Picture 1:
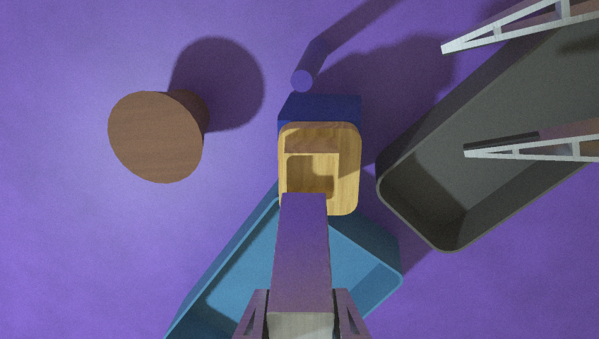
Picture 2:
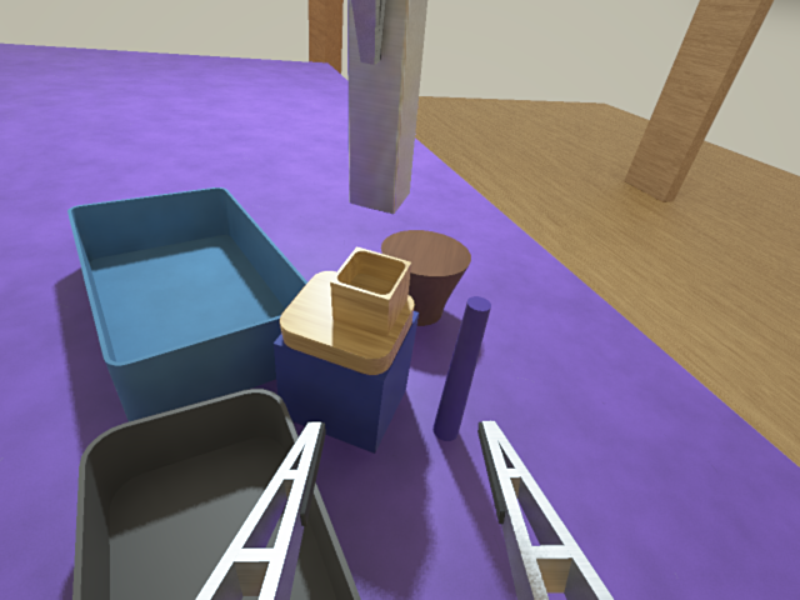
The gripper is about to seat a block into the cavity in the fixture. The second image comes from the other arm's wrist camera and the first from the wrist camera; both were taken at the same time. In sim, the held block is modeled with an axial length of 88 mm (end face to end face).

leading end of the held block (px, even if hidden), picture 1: (303, 211)
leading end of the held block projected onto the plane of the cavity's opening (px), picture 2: (377, 266)
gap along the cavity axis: 4.3 cm
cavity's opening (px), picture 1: (311, 177)
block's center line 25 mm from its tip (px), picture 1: (303, 237)
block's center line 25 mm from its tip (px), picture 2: (382, 148)
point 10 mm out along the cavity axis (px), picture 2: (372, 257)

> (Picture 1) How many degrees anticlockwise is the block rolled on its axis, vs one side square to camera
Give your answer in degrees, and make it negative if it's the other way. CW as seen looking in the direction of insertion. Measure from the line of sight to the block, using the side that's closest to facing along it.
2
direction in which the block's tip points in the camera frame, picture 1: [0.02, -0.43, 0.90]

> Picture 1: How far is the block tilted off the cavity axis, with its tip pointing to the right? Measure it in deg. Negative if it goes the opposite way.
2

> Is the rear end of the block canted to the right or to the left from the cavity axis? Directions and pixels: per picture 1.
left
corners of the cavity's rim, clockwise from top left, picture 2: (358, 248), (408, 263), (387, 297), (333, 280)
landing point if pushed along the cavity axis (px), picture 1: (303, 176)
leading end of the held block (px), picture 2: (380, 198)
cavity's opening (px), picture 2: (372, 271)

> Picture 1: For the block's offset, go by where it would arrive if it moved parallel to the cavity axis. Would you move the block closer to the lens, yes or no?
No

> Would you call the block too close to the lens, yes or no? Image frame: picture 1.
Yes

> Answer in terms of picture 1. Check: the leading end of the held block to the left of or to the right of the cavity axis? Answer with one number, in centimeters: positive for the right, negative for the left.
-0.5

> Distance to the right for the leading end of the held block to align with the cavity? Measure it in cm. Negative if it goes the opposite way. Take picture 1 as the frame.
0.5
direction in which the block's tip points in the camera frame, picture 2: [-0.07, 0.74, 0.67]
